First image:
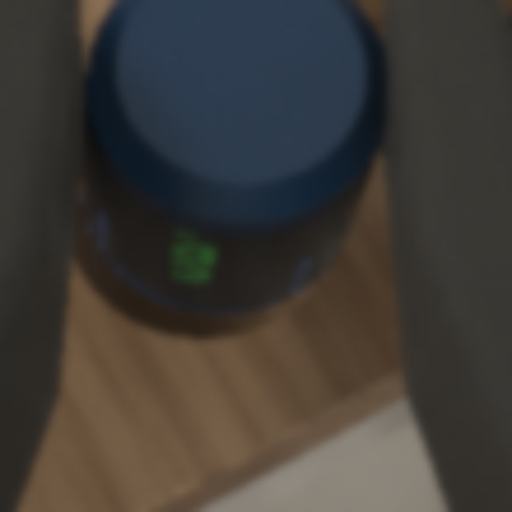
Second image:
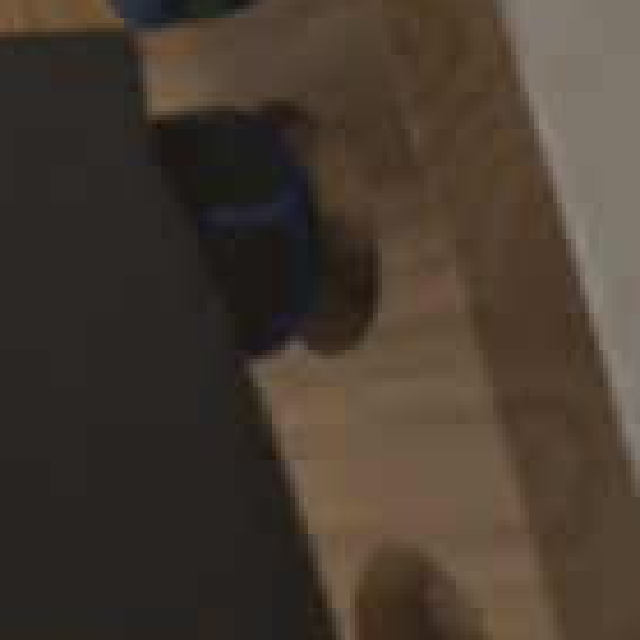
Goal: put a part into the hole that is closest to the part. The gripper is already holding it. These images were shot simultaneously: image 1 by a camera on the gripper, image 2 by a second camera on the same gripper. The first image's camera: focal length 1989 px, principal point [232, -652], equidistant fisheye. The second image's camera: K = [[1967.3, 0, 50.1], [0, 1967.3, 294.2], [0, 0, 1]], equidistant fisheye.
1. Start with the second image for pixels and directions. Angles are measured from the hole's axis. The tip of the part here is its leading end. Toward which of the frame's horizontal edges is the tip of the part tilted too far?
Toward the bottom edge
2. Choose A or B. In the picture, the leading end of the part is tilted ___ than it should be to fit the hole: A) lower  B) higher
A
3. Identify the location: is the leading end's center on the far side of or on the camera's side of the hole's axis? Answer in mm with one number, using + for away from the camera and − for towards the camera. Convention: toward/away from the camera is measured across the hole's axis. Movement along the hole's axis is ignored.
-0.9
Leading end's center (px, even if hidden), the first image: [217, 197]
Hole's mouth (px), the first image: [202, 209]
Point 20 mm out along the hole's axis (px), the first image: [198, 115]
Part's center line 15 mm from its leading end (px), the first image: [232, 119]
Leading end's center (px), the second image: [264, 228]
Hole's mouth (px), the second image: [303, 228]
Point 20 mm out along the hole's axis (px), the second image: [84, 290]
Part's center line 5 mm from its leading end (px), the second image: [210, 238]
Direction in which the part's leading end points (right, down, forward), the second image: [0.90, -0.17, 0.39]
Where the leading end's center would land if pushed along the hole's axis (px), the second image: [305, 217]
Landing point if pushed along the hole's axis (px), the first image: [217, 213]
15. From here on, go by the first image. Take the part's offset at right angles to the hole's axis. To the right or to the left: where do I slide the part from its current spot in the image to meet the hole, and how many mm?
To the left, 1.2 mm
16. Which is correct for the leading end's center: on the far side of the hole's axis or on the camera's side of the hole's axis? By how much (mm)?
0.4 mm to the camera's side
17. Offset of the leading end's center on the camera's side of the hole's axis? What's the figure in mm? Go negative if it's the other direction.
0.4
